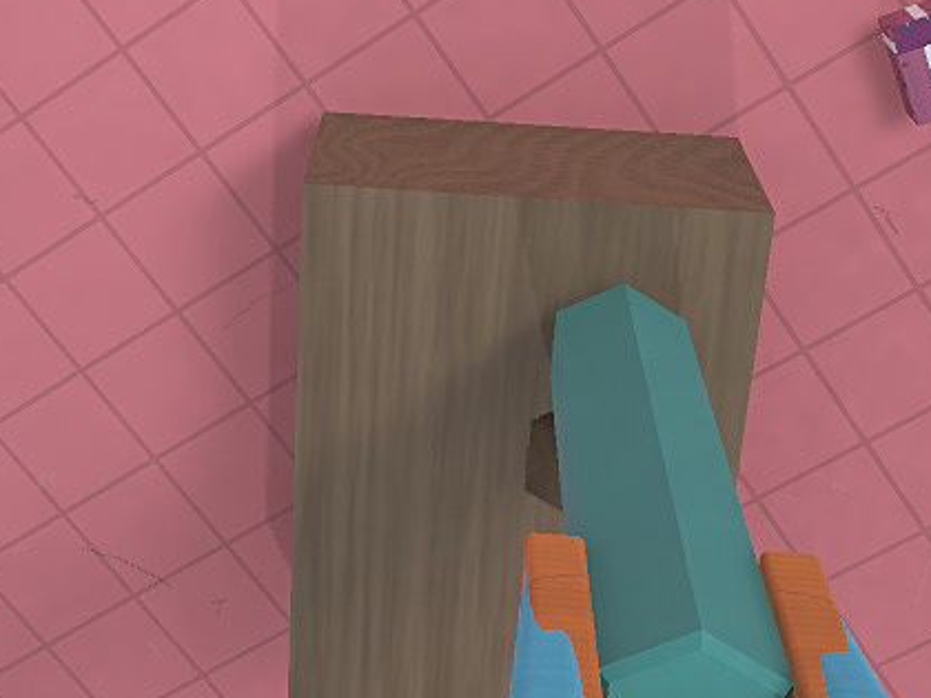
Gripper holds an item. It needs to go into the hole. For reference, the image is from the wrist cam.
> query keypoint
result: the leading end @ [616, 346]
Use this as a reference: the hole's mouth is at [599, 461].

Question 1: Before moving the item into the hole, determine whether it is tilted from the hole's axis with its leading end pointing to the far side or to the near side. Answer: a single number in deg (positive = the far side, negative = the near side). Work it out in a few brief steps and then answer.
If it were straight, the item would be seen about 30° from end-on
It's seen about 29° from end-on
Its tail end leans 30 - 29 = 1° to the near side, so its leading end points to the far side
=> +1

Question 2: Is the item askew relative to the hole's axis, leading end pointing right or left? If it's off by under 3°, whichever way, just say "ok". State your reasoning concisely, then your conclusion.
Leading end at [616, 346]
50 mm back along its center line: [664, 596]
If it were straight, that would be at [665, 603]
The difference has a component of 0.1 px right
At about 10.28 px/mm, that's 0.1 / 10.28 = 0.0 mm
Its tail end leans asin(0.0 / 50) = 0° that way
=> ok

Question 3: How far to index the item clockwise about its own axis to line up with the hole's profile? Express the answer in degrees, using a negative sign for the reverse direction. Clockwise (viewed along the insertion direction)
0

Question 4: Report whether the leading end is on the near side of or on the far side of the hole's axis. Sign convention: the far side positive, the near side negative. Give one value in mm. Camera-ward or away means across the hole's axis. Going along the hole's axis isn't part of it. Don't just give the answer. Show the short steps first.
Leading end at [616, 346], hole at [599, 461]
Gap along the axis ≈ 1.4 mm
Pushed straight in, it lands at [615, 340]
Its miss has a component of 117.6 px to the near side
Scale that way ≈ 6.48 px/mm
Offset = 117.6 / 6.48 = 18.1 mm
=> -18.1
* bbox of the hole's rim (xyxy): [526, 393, 674, 527]
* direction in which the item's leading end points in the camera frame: [0.06, -0.30, 0.95]
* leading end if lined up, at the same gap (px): [600, 467]
